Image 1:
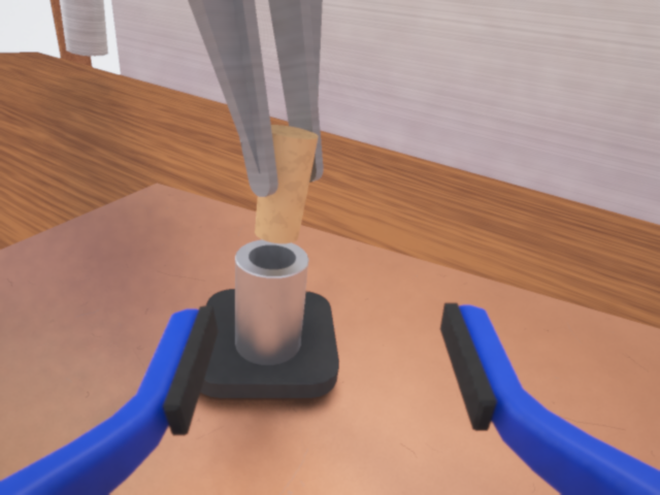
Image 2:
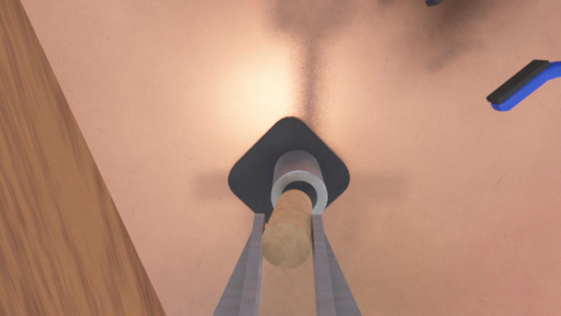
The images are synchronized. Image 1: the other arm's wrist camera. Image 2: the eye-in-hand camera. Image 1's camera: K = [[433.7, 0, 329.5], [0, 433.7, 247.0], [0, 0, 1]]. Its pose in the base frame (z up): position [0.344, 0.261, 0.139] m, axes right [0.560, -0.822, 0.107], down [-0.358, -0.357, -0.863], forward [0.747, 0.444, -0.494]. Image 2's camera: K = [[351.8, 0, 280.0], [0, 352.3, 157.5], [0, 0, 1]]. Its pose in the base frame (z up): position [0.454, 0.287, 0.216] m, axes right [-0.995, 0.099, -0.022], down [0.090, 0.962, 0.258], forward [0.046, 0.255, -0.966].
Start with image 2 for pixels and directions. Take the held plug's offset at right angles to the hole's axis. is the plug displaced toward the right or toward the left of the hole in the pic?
toward the left
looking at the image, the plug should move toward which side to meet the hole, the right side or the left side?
the right side
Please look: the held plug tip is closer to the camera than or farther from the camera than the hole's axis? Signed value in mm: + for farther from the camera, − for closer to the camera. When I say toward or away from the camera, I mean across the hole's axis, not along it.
0.6
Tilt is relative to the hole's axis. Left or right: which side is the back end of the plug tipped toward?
Left
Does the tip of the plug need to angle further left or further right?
Further left
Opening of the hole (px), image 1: (272, 256)
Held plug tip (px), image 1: (276, 234)
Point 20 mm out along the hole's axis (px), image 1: (274, 209)
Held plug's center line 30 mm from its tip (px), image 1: (287, 156)
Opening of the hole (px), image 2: (299, 197)
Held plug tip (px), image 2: (294, 206)
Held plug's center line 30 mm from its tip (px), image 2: (287, 235)
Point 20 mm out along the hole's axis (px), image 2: (300, 214)
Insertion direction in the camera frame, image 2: [0.02, -0.26, 0.97]
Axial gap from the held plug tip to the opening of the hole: 8.7 mm
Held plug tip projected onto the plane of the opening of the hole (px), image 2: (294, 199)
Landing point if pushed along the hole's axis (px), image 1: (275, 253)
